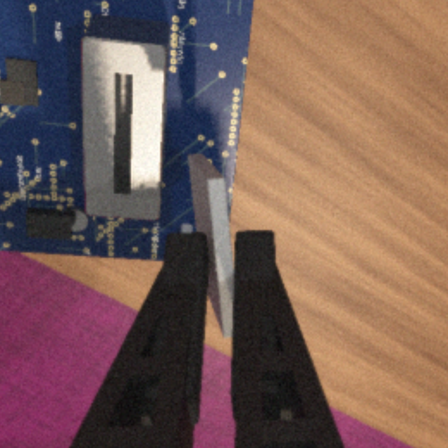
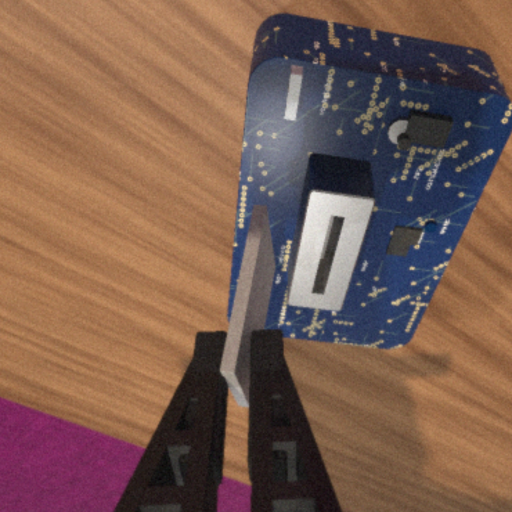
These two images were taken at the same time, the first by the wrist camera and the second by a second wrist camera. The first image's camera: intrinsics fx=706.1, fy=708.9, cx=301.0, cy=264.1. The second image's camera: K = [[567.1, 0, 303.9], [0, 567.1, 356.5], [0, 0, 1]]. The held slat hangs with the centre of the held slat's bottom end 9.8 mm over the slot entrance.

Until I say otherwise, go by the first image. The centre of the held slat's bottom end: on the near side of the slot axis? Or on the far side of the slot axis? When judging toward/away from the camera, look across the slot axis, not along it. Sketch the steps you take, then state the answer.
The first image: leading end at x=201, y=217, slot at x=122, y=137
The second image: leading end at x=265, y=237, slot at x=327, y=257
Let g be the gap along the axis, d the offset away from the first image's camera, and s the offset to the right in the first image
s ≈ 17.8 mm
In the first image it looks 11.8 mm out along the axis: 0.43 g + 0.89 d - 0.12 s = 11.8
In the second image it looks -5.1 mm out along the axis: 0.66 g - 0.72 d - 0.21 s = -5.1
Solving: g = 9.8 mm, d = 10.9 mm
=> Far side

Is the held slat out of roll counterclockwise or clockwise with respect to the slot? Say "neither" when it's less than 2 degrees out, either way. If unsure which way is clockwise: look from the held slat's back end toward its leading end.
Counterclockwise

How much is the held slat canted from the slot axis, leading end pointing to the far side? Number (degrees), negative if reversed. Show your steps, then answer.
Leading end at x=201, y=217
30 mm back along its center line: x=218, y=249
If it were straight, that would be at x=199, y=305
The difference has a component of 50.9 px to the near side
At about 4.76 px/mm, that's 50.9 / 4.76 = 10.7 mm
Its back end leans asin(10.7 / 30) = 21° that way, so its leading end points to the far side
=> 21

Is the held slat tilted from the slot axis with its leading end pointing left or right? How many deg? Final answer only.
Left, 3 degrees

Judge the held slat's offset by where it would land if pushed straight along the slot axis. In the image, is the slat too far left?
No

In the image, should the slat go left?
Yes

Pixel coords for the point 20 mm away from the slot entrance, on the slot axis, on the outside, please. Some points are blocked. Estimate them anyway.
x=112, y=182

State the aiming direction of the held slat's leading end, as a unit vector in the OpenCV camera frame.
[-0.23, -0.25, 0.94]

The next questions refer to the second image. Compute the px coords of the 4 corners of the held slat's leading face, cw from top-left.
x=253, y=203, x=266, y=205, x=275, y=265, x=264, y=264

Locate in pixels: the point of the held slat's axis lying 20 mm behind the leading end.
x=250, y=315

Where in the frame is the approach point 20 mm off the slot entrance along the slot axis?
x=328, y=313

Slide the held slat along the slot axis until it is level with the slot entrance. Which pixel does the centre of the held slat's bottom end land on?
x=267, y=211

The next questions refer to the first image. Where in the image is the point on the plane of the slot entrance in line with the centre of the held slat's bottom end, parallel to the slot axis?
x=201, y=194
